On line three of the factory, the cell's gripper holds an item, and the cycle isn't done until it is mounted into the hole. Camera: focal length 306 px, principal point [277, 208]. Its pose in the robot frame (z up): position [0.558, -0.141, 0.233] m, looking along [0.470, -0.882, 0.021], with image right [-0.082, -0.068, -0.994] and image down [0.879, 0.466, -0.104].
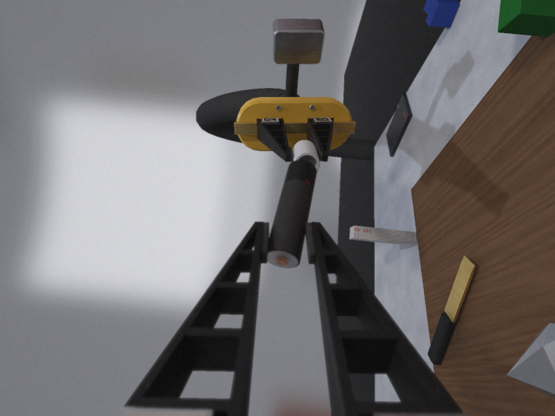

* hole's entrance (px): [306, 165]
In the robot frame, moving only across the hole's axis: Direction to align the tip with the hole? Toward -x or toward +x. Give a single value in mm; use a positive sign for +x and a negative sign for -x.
+21.6
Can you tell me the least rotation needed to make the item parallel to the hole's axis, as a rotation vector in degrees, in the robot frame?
[-9, 1, 25]
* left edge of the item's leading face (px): [288, 170]
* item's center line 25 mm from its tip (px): [293, 210]
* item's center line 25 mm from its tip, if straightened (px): [305, 192]
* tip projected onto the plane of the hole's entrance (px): [296, 134]
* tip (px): [302, 170]
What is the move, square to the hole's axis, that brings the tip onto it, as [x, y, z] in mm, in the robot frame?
[21.6, -0.5, -9.6]
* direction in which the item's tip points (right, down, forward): [0.21, -0.77, 0.60]
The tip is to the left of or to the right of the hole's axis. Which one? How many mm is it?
3.1 mm left
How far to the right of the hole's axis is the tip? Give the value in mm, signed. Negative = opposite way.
-3.1
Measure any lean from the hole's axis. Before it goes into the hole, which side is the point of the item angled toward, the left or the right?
It's angled toward the right.
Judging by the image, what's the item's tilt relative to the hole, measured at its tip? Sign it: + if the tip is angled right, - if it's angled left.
15.8°
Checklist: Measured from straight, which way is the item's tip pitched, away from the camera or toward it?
The tip is pitched 21.4° toward the camera.
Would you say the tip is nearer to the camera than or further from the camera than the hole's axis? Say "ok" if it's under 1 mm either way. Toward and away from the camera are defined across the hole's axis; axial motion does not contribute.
nearer
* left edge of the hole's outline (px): [296, 166]
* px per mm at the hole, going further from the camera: 1.3
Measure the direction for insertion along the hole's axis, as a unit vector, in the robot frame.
[0.00, -1.00, 0.05]
